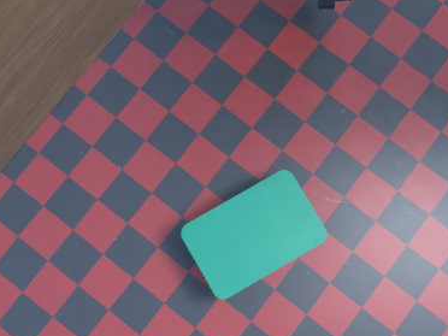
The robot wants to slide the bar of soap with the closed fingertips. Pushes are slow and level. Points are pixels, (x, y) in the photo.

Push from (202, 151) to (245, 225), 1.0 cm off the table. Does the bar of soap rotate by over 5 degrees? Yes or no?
No
